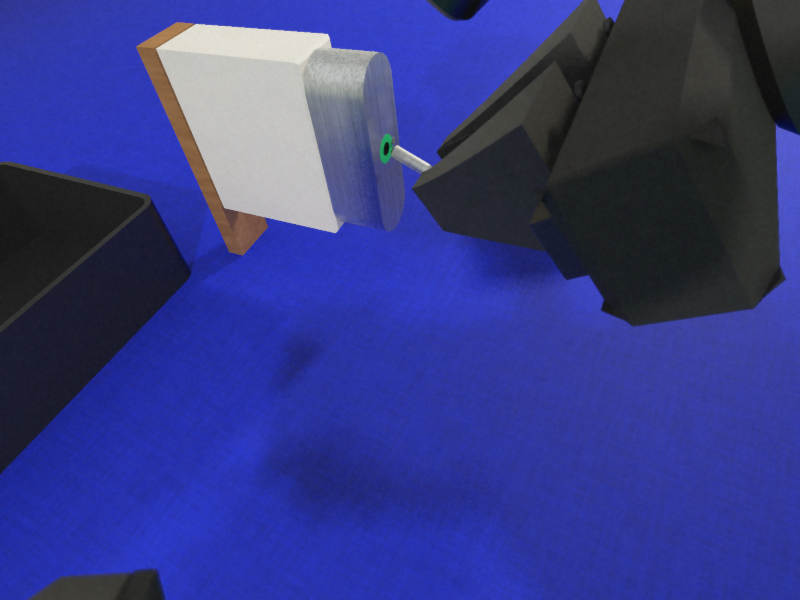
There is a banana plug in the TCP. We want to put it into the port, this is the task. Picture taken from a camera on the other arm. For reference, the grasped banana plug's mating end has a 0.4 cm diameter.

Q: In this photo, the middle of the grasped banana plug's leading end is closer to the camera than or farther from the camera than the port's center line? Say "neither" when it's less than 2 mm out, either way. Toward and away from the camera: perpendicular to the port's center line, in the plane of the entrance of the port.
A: neither
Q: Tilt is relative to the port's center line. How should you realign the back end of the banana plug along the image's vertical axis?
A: Tilt it up
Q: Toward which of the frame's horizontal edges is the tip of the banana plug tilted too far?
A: Toward the top edge
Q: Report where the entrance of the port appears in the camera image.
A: [386, 148]
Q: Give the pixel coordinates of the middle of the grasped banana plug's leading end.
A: [393, 150]
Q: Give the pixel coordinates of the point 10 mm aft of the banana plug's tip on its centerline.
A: [418, 165]
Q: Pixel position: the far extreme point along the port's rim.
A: [389, 149]
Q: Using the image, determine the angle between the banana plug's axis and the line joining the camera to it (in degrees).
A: 67°
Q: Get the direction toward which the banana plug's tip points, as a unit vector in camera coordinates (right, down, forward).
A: [-0.80, -0.55, 0.24]
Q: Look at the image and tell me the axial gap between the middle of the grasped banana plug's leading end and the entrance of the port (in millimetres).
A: 3 mm
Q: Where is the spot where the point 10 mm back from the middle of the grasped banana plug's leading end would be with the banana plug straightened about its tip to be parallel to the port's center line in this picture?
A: [422, 154]
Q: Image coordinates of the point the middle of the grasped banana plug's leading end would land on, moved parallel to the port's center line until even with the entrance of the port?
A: [386, 149]
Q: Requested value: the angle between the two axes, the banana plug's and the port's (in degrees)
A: 20°
